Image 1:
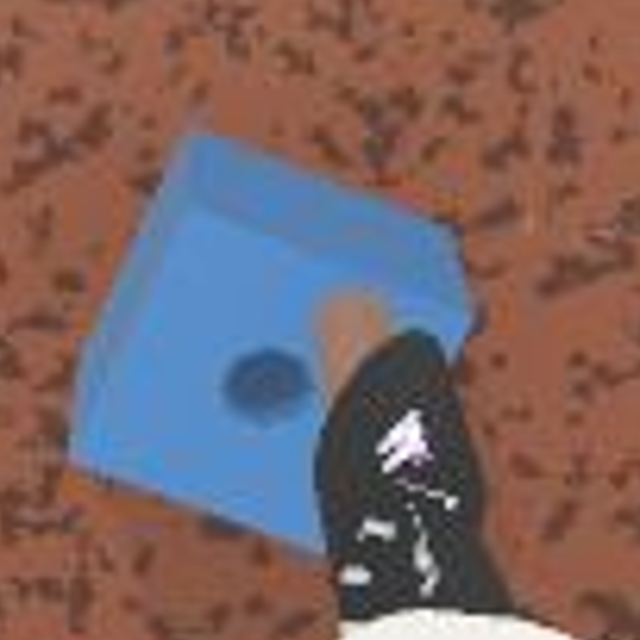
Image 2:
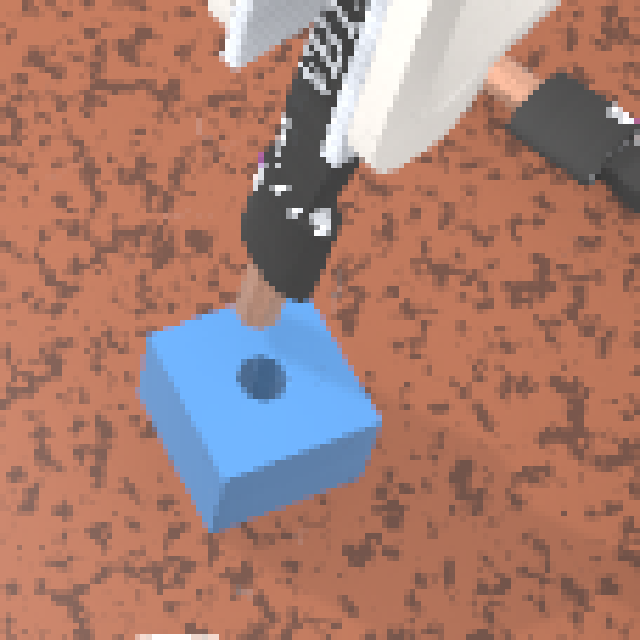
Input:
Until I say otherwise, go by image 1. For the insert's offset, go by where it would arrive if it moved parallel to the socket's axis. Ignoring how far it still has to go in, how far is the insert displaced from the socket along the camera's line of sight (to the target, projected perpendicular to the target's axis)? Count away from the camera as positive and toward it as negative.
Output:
-5 mm
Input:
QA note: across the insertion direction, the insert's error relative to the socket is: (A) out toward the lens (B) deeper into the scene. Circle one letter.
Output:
A
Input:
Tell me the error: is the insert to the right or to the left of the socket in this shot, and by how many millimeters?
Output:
To the right, 6 millimeters
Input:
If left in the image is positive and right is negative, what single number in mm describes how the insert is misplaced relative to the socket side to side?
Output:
-6 mm
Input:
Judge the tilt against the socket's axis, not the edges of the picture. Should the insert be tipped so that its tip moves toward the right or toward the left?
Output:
Its tip should move toward the right.
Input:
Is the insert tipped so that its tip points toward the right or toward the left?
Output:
Its tip points toward the left.
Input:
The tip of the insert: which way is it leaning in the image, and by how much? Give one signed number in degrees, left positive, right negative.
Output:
2°
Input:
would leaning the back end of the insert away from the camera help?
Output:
no
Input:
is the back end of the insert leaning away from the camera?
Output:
yes
